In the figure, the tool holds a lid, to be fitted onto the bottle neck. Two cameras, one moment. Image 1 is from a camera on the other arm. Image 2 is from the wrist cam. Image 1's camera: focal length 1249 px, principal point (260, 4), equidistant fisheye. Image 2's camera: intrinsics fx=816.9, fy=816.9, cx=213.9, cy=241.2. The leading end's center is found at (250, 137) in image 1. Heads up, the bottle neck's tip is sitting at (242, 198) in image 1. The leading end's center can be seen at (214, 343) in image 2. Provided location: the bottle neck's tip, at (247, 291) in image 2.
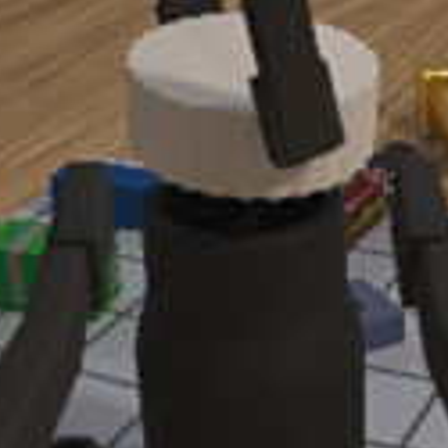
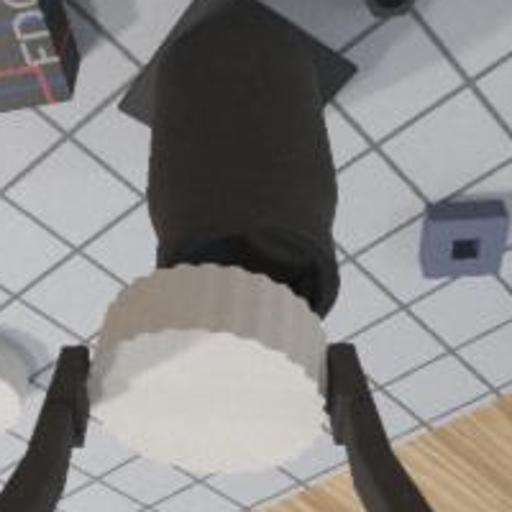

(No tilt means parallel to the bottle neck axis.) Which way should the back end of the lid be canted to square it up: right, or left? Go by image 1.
It should be canted left.

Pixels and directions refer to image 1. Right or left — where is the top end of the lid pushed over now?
It is pushed over to the right.

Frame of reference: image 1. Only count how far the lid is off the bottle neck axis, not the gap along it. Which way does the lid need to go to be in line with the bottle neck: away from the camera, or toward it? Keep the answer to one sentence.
It needs to go away from the camera.

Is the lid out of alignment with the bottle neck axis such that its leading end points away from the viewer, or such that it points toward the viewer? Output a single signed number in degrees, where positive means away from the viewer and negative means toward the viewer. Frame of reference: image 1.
6

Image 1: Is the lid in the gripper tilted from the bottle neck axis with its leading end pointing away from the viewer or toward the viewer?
away
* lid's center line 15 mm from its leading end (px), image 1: (252, 69)
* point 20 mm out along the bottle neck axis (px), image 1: (238, 109)
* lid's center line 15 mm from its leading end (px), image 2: (205, 399)
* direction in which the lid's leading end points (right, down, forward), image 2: [0.12, -0.68, 0.72]
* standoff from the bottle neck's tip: 16.6 mm
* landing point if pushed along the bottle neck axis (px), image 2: (213, 290)
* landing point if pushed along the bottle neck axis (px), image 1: (253, 212)

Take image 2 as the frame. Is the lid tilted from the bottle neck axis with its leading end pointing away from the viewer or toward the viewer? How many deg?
toward, 1°

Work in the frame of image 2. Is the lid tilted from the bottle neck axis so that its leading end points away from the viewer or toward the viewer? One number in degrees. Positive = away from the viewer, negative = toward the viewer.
-1
